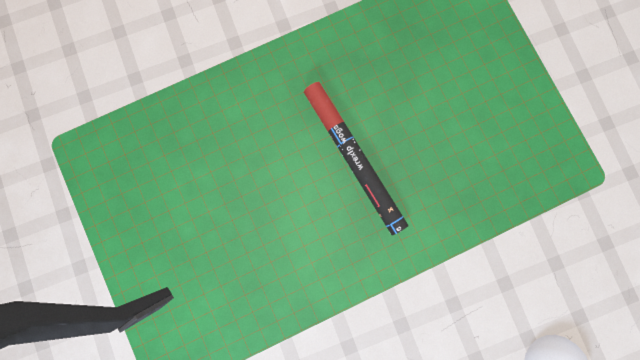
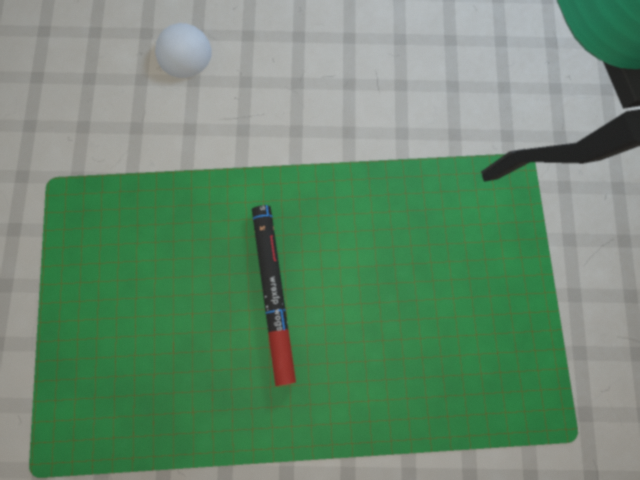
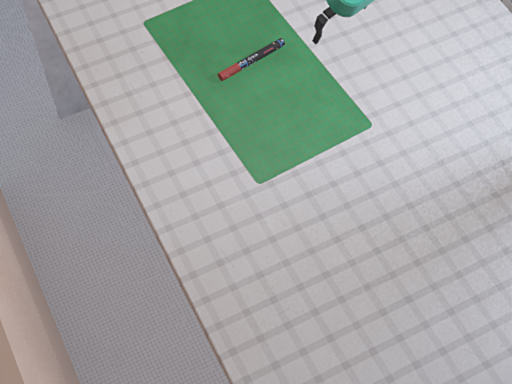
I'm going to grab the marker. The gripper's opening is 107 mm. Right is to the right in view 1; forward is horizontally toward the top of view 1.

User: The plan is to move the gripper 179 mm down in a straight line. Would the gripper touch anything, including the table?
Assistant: Yes.
